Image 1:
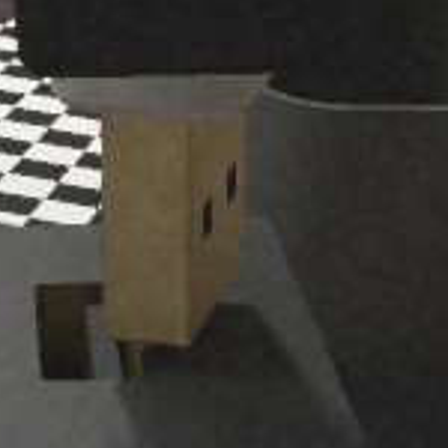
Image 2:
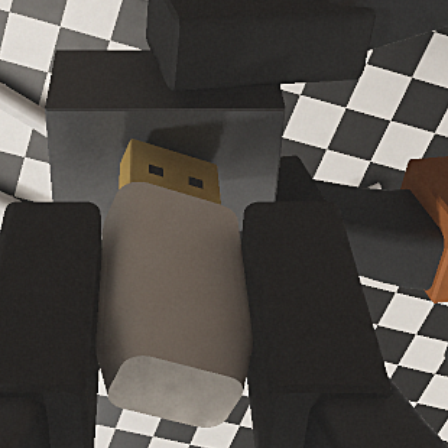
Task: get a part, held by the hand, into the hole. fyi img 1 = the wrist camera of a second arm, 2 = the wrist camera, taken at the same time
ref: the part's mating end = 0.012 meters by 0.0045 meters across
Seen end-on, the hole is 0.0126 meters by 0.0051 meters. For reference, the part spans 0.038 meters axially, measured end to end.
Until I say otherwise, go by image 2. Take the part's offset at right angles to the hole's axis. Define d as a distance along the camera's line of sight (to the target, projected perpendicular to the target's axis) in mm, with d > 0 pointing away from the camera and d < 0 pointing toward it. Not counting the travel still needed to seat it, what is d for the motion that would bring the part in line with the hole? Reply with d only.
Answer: 5
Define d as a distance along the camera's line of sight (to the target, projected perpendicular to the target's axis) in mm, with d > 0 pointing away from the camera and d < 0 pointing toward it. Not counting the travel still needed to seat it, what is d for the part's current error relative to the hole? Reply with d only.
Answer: -5
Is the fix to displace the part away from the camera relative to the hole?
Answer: Yes
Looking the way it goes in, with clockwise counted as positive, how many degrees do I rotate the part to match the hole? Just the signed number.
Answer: -20
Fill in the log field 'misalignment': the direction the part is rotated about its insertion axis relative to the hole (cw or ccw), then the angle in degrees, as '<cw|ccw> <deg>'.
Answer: cw 20
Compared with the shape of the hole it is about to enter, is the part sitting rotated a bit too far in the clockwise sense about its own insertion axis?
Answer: Yes
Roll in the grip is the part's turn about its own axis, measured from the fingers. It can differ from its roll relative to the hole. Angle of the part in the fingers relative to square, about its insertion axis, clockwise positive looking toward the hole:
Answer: +20°
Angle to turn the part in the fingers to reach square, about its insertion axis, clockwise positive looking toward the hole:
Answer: -20°
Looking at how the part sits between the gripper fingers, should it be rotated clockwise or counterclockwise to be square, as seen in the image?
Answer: Counterclockwise
